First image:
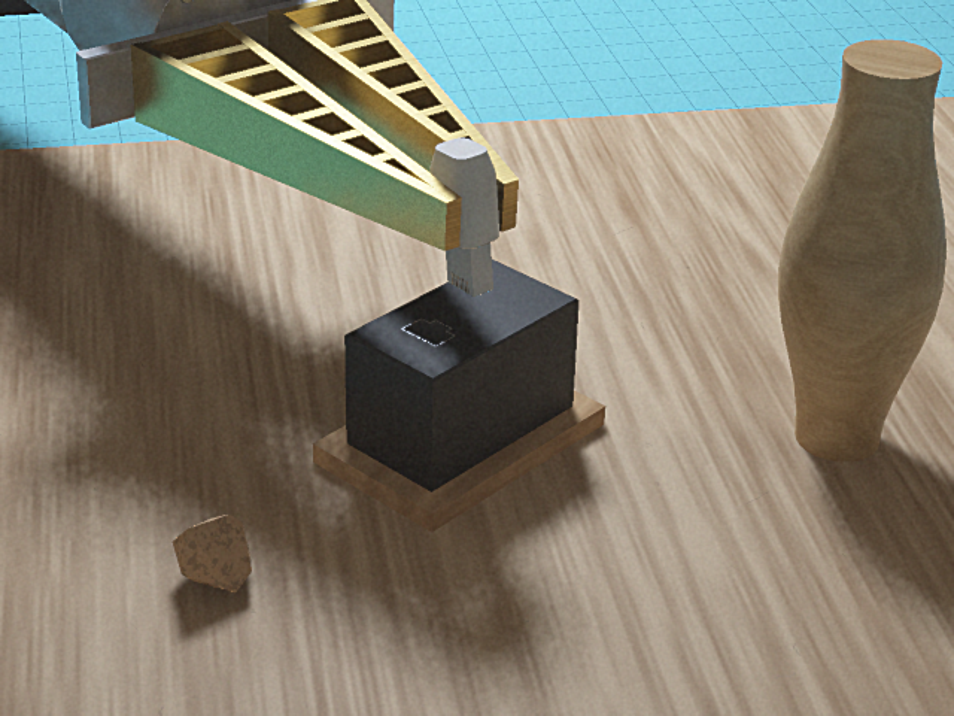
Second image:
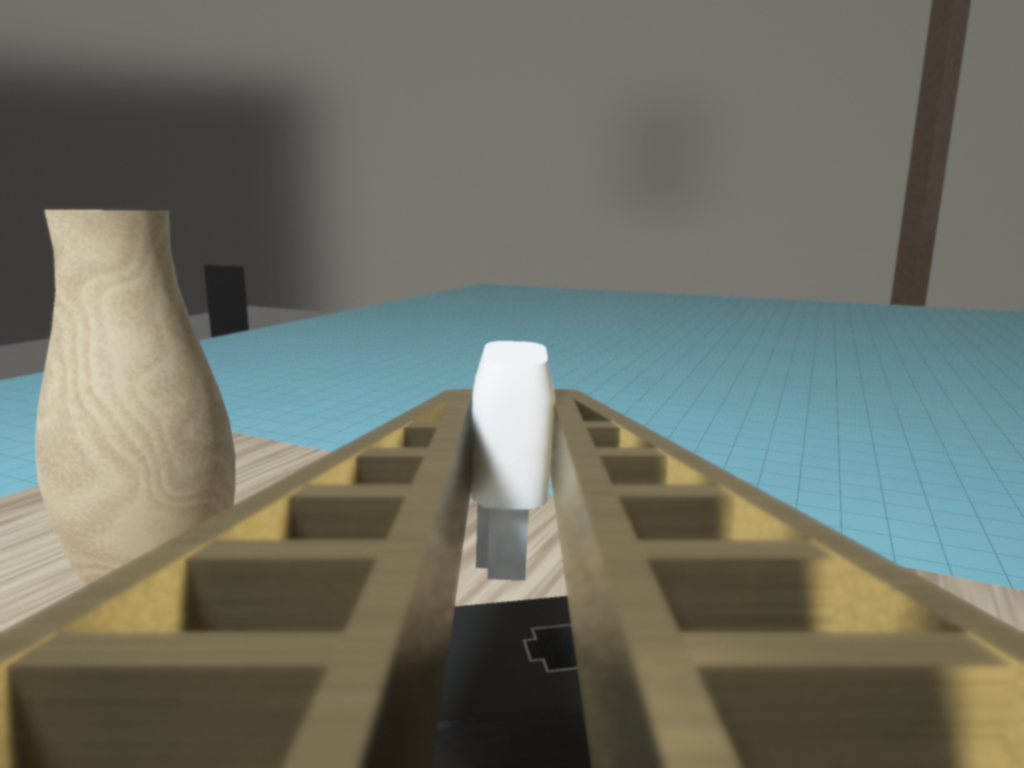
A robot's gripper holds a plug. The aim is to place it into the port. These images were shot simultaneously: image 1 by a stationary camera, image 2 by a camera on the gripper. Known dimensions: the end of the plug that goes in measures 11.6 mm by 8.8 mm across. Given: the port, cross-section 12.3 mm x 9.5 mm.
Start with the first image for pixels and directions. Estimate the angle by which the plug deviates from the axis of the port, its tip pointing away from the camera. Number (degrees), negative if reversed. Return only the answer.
-3
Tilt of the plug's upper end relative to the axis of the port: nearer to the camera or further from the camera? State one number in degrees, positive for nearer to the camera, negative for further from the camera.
-3
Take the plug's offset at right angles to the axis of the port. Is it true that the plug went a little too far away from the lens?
Yes
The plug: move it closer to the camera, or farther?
Closer
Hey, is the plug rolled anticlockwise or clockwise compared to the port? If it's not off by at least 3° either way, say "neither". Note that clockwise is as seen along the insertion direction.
clockwise
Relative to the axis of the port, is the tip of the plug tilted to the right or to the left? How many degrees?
5° right
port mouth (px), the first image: (428, 332)
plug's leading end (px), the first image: (470, 286)
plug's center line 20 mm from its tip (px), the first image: (465, 218)
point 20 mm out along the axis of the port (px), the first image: (429, 267)
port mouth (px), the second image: (560, 647)
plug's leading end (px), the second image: (506, 562)
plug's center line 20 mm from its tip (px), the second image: (510, 462)
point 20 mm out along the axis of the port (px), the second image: (562, 544)
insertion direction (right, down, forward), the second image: [-0.01, 0.97, 0.24]
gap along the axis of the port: 13.7 mm
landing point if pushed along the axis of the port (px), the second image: (506, 628)
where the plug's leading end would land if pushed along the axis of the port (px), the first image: (469, 330)
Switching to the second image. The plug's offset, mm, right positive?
-9.9 mm
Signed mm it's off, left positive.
9.9 mm
